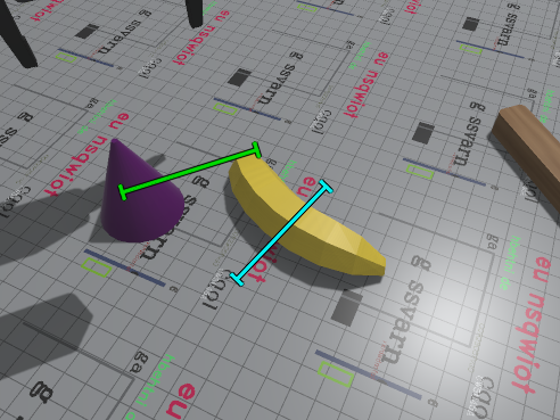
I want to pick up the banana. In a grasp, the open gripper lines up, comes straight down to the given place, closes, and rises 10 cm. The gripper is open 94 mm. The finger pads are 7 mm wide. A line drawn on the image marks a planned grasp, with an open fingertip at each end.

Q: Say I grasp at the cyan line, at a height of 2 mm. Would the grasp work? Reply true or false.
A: true
